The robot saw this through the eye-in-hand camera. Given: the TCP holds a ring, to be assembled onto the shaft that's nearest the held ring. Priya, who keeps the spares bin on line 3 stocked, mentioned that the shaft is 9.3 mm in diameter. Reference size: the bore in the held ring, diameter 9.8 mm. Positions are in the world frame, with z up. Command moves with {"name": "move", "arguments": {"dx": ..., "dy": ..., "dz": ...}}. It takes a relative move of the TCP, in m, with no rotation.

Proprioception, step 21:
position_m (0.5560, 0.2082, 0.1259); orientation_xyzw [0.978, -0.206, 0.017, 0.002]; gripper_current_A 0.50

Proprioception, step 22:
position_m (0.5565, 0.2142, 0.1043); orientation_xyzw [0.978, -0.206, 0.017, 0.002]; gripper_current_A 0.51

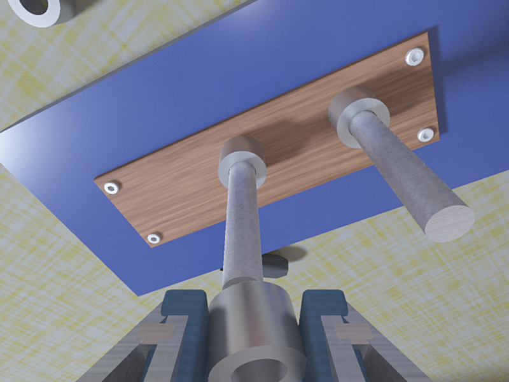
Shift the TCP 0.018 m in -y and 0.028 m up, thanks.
{"name": "move", "arguments": {"dx": 0.0000, "dy": -0.0180, "dz": 0.0280}}

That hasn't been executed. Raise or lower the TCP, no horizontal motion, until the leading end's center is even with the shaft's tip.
{"name": "move", "arguments": {"dx": 0.0000, "dy": 0.0000, "dz": -0.0049}}
